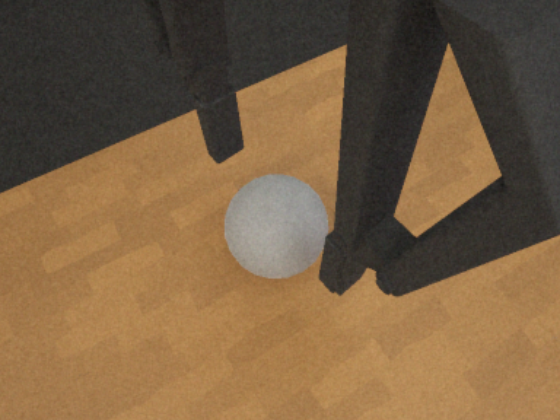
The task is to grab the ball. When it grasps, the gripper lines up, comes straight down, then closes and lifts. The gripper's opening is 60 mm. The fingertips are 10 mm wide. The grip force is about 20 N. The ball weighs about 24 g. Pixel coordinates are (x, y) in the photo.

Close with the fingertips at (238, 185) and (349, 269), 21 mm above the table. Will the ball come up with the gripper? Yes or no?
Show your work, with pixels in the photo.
Way in: clear.
The fingers overlap it by 22 mm from their tips.
Width at the pads: 42 mm
Once gripped, the pads press on it head-on.
Weight: about 24 g
Center of mass: (276, 225), 4 mm horizontally from the middle of where it's gripped
The pads can hold that.
Answer: Yes
